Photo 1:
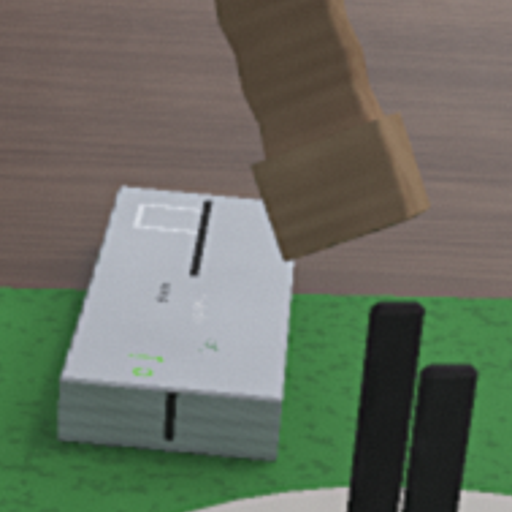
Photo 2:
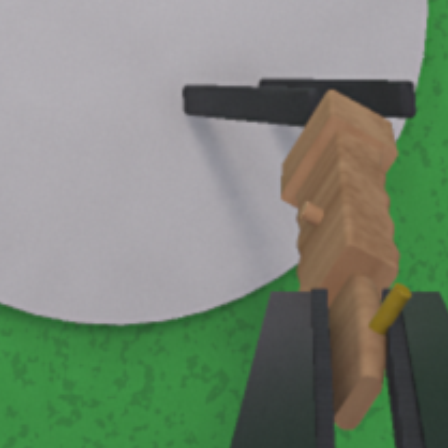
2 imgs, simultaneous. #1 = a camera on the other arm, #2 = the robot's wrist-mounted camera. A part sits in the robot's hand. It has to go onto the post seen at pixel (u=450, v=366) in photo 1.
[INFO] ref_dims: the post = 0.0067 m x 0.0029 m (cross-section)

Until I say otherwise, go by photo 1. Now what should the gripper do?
Swing the part's tail end 26° right and 17° toward the camera, pivoting on its leading end. Turn it 30° counterclockwise, as seen from its tail end. Shift the part 11.9 mm right and 15.0 mm toward the camera. Then push it straight on.
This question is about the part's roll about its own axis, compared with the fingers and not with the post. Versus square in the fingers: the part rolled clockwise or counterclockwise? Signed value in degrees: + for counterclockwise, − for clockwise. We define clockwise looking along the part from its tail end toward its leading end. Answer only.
-30
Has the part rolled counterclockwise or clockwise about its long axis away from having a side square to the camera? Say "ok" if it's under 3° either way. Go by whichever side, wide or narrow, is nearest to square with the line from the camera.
Clockwise
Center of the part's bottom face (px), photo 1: [358, 235]
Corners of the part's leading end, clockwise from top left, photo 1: [282, 264], [309, 250], [432, 207], [411, 219]
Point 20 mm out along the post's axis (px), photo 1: [474, 188]
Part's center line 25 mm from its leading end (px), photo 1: [285, 18]
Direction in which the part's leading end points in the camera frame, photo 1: [0.33, 0.92, 0.19]
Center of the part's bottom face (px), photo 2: [336, 145]
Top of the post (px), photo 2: [410, 99]
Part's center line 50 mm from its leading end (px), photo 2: [350, 312]
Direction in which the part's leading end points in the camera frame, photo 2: [0.00, -0.24, 0.97]
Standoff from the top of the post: 8.0 mm
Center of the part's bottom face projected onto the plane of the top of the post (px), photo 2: [315, 142]
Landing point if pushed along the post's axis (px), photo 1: [351, 301]
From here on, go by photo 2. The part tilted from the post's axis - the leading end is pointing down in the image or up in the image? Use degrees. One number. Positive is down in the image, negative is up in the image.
-22
